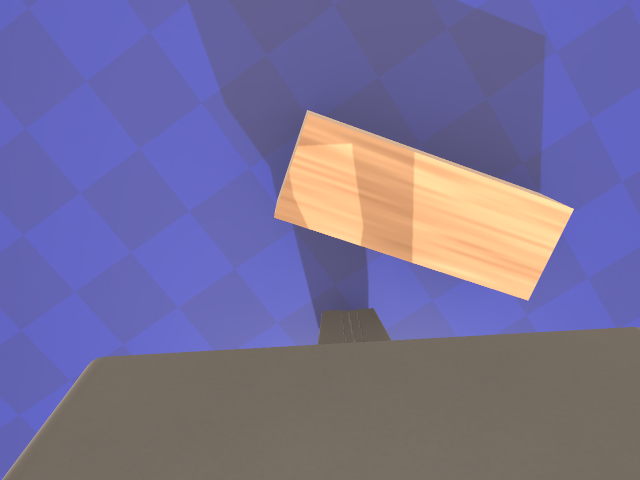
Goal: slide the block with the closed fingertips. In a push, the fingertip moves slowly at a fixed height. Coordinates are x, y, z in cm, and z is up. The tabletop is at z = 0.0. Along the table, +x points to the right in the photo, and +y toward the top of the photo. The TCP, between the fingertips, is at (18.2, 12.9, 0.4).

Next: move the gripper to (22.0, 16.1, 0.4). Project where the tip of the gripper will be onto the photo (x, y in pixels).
(493, 222)

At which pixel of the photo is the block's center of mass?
(416, 204)

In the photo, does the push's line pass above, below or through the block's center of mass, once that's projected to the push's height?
Below it

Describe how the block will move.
It slides, and turns counterclockwise by about 35° (seen from above).
